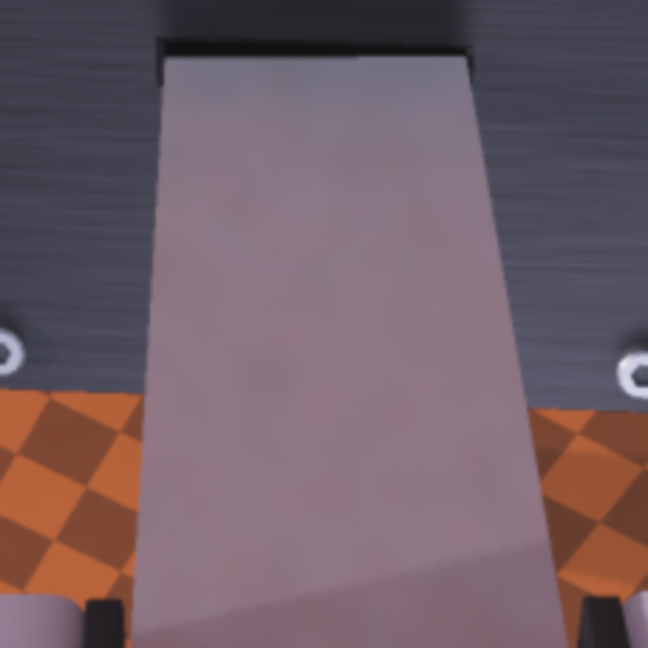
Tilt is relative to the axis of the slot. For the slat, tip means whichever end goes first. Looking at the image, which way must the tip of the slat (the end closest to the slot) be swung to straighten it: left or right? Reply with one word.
right

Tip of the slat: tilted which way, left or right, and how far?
5° to the left
